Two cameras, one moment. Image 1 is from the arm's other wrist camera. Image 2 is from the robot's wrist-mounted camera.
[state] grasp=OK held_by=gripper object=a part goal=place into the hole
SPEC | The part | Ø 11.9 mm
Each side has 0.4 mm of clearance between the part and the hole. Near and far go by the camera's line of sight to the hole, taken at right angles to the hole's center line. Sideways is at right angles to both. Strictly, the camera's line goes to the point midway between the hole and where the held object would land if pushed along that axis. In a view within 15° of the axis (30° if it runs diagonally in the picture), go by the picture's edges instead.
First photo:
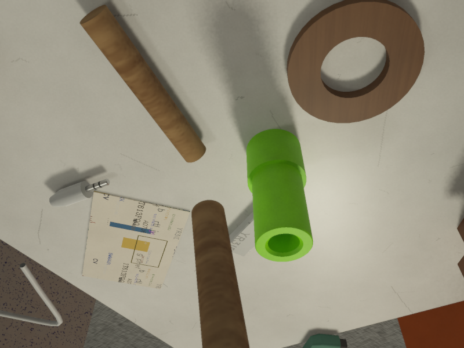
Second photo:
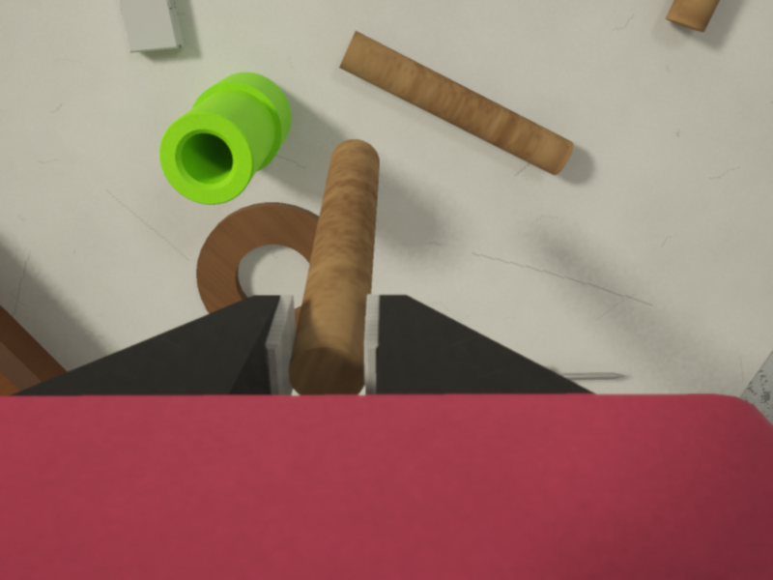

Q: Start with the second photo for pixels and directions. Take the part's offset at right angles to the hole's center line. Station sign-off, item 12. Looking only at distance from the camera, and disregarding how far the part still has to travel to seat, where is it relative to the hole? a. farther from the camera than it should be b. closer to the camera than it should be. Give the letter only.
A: b
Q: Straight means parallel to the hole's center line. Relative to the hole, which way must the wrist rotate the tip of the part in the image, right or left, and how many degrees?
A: Right, 5 degrees
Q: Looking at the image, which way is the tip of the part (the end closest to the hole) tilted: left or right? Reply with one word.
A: left
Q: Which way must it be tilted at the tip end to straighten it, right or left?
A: right
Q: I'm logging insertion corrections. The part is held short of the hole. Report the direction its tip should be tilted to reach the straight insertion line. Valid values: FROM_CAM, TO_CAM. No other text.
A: FROM_CAM
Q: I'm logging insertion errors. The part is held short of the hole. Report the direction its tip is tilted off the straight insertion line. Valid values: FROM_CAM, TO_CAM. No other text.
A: TO_CAM
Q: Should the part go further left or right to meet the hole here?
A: left
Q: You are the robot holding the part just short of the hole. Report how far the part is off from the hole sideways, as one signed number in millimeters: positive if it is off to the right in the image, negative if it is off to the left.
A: +31.0 mm
